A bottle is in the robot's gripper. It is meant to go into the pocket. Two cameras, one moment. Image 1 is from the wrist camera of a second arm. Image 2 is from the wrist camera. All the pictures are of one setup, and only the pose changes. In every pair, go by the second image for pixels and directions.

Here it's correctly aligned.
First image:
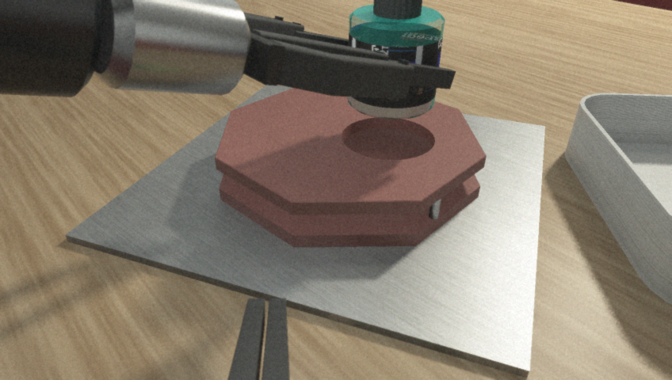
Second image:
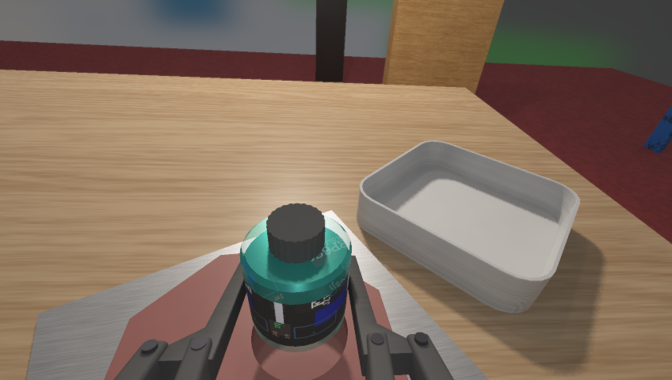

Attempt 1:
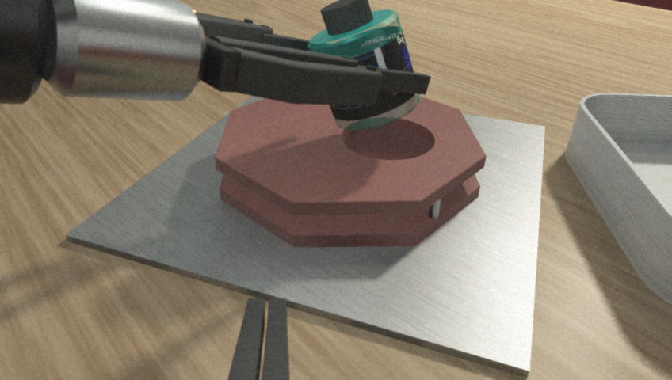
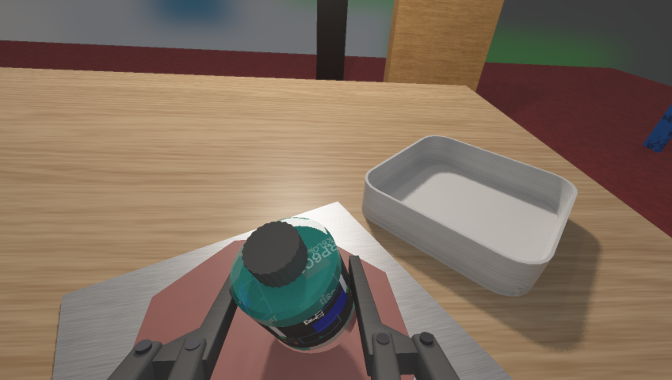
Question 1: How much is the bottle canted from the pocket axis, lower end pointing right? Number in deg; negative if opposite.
16

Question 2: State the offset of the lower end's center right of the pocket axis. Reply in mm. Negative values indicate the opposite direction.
0

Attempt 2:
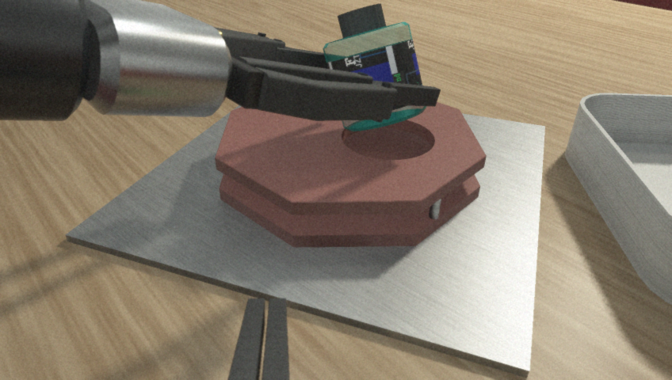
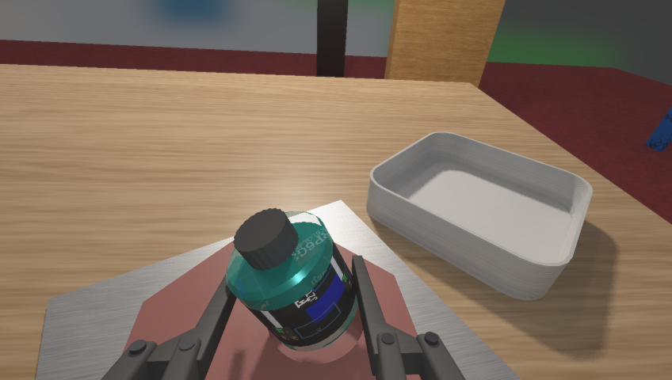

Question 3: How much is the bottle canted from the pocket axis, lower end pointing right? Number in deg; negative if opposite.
23

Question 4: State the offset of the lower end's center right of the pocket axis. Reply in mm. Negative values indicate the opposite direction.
0

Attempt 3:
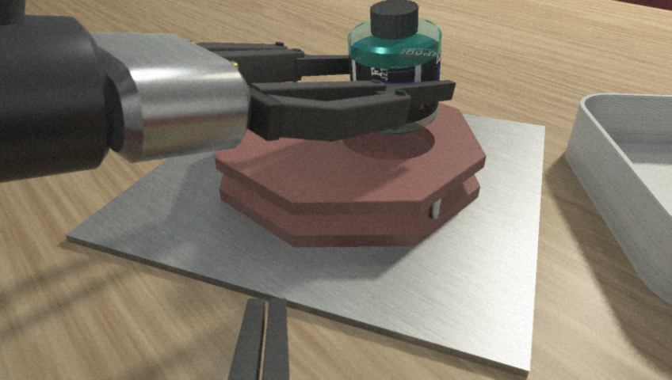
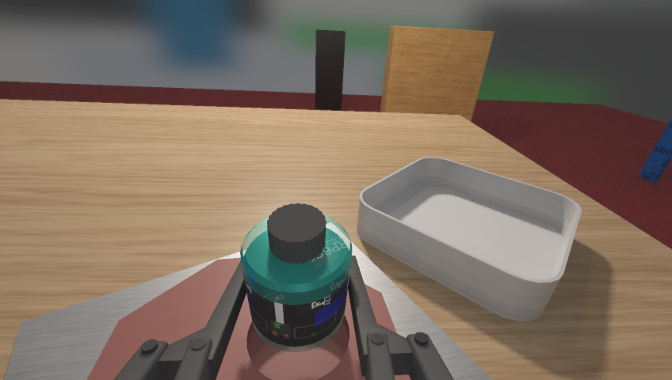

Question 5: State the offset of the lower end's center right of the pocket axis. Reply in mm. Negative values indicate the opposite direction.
0

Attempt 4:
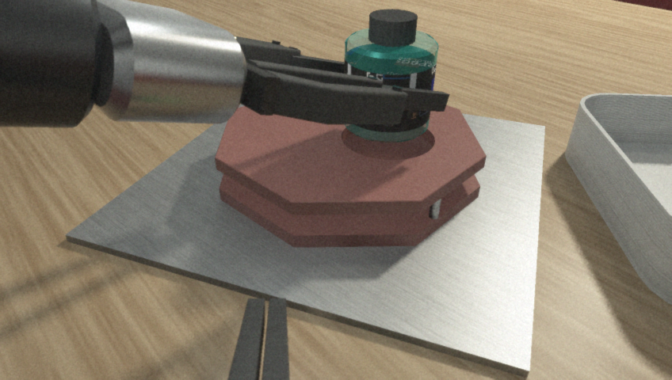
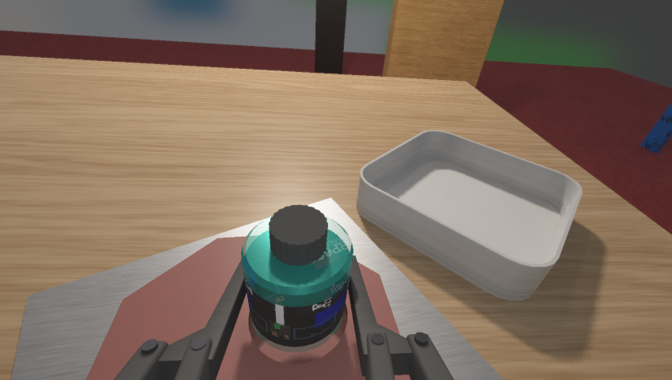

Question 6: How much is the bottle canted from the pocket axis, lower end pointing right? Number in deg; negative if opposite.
-1

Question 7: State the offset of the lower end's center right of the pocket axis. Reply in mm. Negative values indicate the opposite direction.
0

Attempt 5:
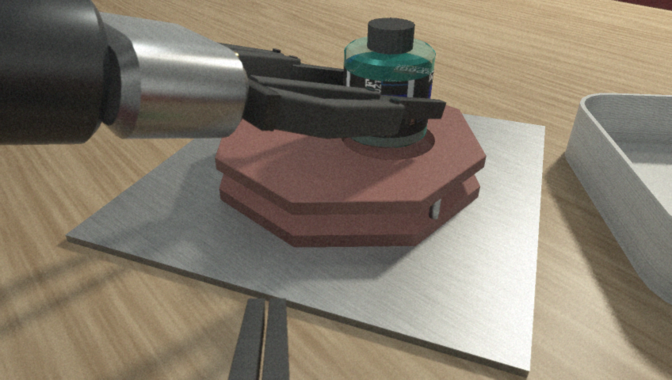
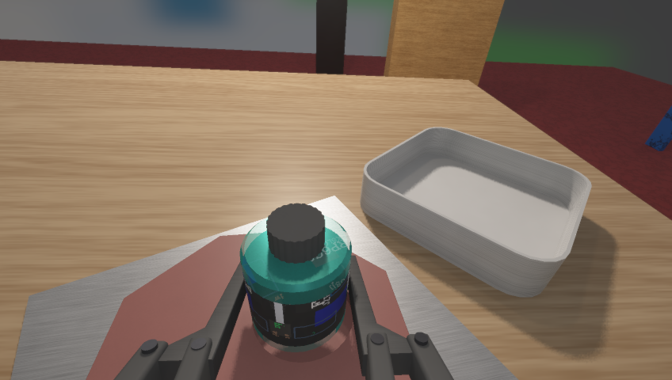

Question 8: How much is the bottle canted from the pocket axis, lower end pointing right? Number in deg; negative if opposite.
0

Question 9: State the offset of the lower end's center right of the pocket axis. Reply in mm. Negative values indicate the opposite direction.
-2
